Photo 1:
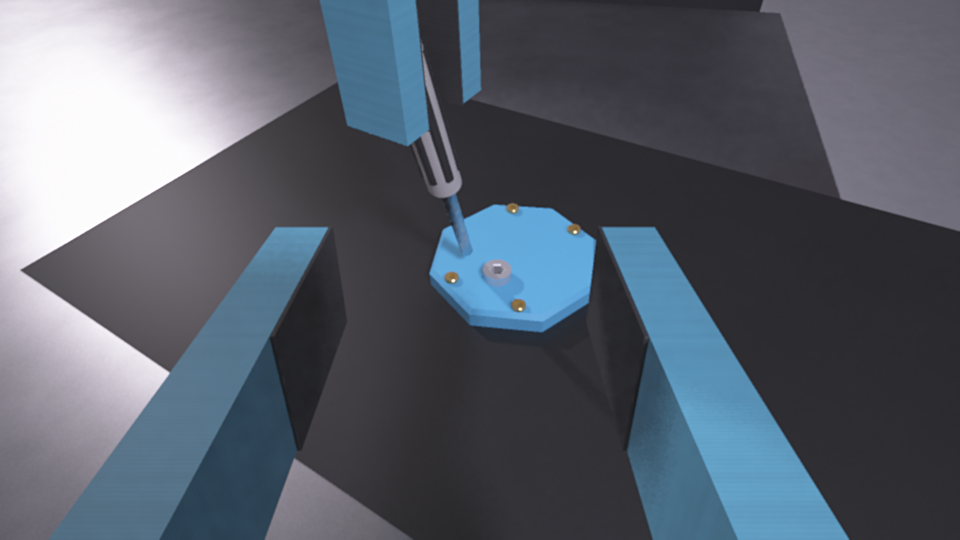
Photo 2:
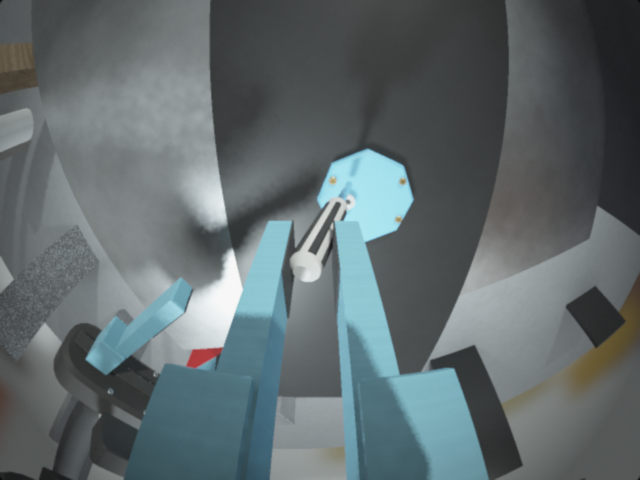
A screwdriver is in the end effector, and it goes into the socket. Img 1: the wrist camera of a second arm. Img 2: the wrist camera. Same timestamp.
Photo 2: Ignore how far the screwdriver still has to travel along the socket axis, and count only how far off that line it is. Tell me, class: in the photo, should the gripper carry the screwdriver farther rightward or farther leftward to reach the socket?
It should carry it farther leftward.

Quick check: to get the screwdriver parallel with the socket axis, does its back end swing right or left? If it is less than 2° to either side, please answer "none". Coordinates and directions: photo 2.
Right

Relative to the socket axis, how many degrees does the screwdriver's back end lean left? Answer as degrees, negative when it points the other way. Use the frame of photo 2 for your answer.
+15

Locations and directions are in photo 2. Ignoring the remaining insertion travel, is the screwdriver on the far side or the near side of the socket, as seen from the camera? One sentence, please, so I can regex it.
It is on the near side.

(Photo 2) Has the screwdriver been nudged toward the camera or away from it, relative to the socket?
Toward it
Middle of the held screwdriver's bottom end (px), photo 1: (467, 251)
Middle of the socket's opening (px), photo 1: (497, 269)
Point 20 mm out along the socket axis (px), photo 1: (496, 233)
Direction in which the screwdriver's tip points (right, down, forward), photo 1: [0.16, 0.52, 0.84]
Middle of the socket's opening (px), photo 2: (347, 202)
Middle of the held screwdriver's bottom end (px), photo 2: (349, 184)
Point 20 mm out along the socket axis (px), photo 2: (350, 213)
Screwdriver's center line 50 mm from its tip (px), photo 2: (334, 211)
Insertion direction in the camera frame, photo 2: [0.00, -0.50, 0.86]
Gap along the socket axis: 2.5 mm
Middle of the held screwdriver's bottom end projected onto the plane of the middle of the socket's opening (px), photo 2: (348, 183)
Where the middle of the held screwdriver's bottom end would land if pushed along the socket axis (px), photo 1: (467, 256)
